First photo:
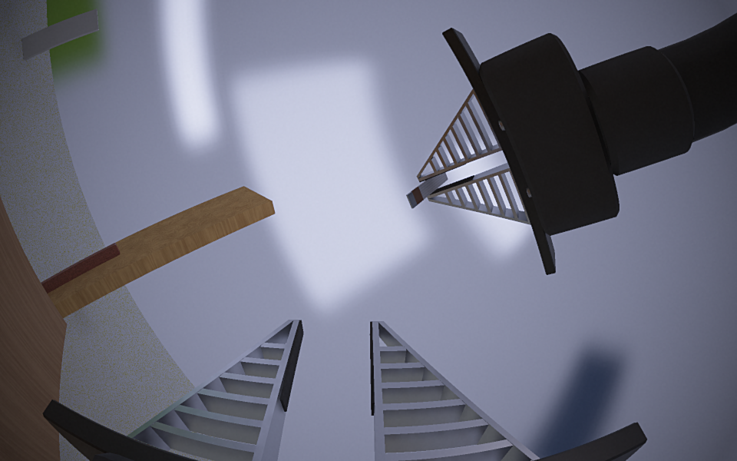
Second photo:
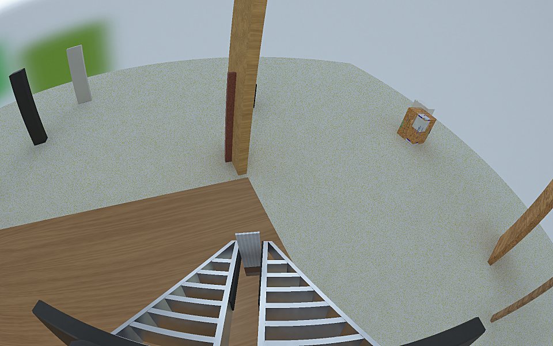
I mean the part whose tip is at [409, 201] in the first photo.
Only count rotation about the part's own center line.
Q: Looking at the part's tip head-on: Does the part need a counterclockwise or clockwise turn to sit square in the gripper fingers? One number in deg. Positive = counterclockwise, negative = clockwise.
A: +7

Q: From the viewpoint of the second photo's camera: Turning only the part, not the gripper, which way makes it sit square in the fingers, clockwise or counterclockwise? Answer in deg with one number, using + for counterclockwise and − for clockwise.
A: -7
